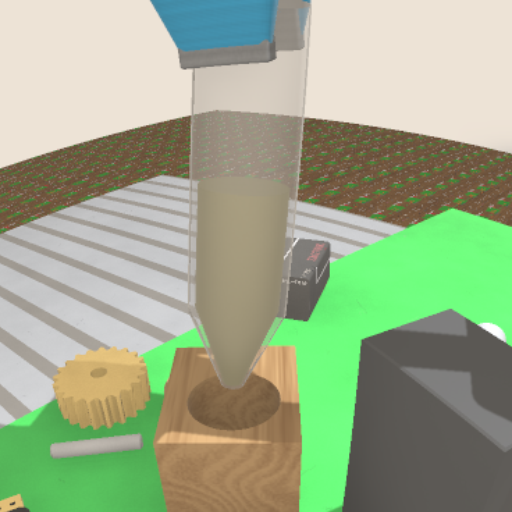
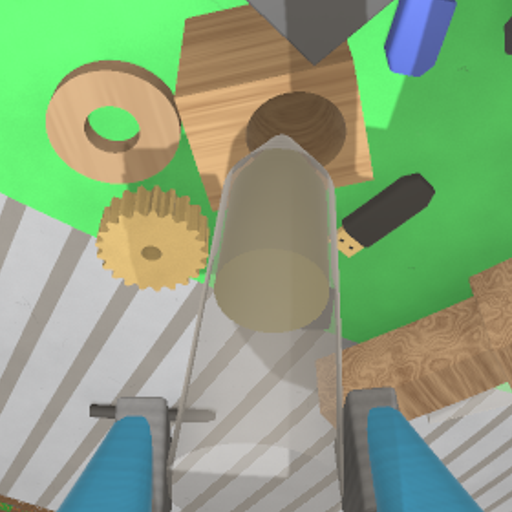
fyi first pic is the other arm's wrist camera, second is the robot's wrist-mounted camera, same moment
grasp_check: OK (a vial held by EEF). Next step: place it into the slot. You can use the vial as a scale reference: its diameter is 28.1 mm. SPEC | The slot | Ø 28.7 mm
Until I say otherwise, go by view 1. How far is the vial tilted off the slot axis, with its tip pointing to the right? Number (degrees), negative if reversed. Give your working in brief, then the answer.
Tip at (232, 383)
50 mm back along its center line: (241, 225)
If it were straight, that would be at (221, 229)
The difference has a component of 20.9 px to the right
At about 3.79 px/mm, that's 20.9 / 3.79 = 5.5 mm
Its tail end leans asin(5.5 / 50) = 6° that way, so its tip points to the left
Answer: -6
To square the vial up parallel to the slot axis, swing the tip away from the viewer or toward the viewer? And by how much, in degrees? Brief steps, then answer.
If it were straight, the vial would be seen about 54° from end-on
It's seen about 57° from end-on
Its tail end leans 57 - 54 = 3° away from the viewer, so its tip points toward the viewer
Answer: away, 3 degrees
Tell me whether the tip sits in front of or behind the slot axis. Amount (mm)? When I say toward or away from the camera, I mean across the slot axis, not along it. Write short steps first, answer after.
View 1: tip at (232, 383), slot at (233, 399)
View 2: tip at (281, 145), slot at (296, 135)
Let g be the gap along the axis, d the offset away from view 1's camera, and s the offset to the right in view 1
s ≈ -0.1 mm
In view 1 it looks 5.1 mm out along the axis: 0.79 g + 0.61 d = 5.1
In view 2 it looks -4.4 mm across the axis (right is positive): -0.98 d - 0.18 s = -4.4
Solving: g = 3.0 mm, d = 4.5 mm
Answer: behind, 4.5 mm
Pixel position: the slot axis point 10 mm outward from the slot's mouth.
(231, 372)
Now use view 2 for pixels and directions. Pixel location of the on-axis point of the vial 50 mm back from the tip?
(274, 259)
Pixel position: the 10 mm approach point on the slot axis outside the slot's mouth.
(298, 155)
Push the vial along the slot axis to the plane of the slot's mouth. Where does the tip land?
(281, 139)
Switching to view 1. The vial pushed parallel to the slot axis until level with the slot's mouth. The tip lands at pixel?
(232, 390)
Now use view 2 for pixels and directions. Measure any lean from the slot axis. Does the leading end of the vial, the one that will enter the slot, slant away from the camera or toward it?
away
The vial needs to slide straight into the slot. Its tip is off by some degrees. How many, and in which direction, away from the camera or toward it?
6 degrees, away from the camera.
